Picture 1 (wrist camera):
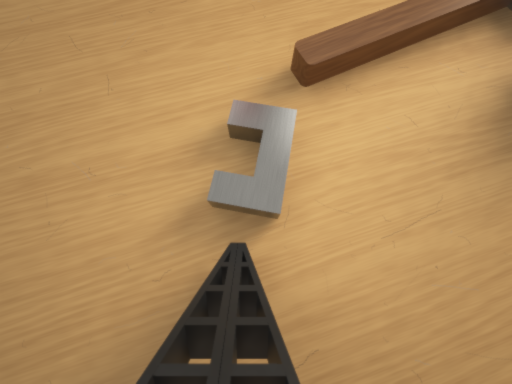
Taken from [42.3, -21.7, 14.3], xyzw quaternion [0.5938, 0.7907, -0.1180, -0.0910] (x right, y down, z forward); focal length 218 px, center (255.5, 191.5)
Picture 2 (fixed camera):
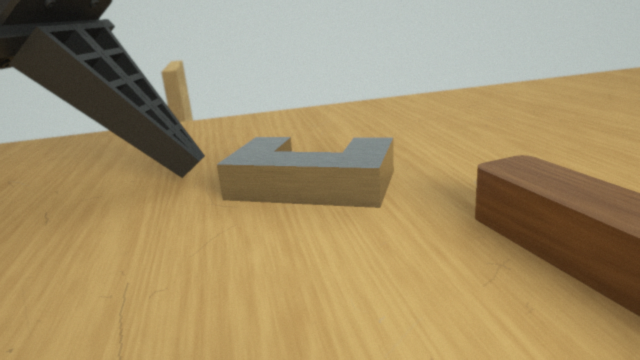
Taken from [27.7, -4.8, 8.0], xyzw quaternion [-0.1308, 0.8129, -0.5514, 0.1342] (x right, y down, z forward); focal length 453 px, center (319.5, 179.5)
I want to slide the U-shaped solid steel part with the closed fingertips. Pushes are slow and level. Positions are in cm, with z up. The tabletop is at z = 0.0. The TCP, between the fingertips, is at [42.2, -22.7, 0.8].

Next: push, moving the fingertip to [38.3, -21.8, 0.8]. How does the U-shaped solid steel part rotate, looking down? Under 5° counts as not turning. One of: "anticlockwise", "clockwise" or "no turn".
anticlockwise
